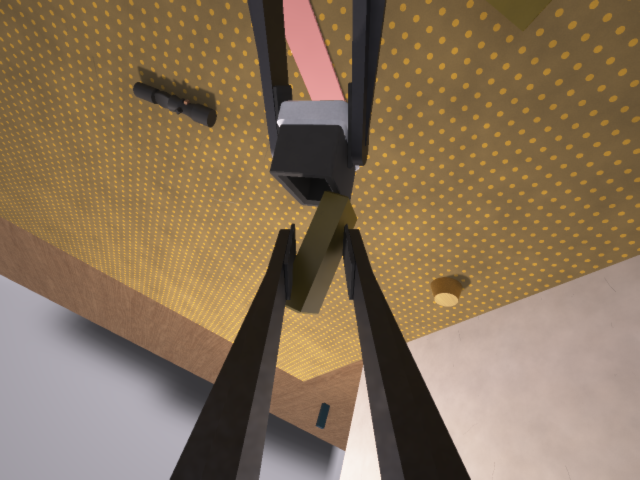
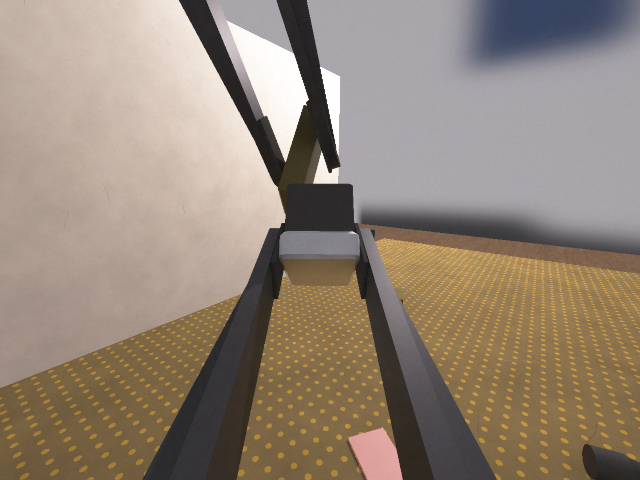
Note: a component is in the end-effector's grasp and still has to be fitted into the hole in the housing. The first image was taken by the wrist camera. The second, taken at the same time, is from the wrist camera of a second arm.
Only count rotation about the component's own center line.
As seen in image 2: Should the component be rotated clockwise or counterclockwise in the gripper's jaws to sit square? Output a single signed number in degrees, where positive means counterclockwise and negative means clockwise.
16

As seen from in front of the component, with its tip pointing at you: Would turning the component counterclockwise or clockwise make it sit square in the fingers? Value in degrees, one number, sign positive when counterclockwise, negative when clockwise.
16
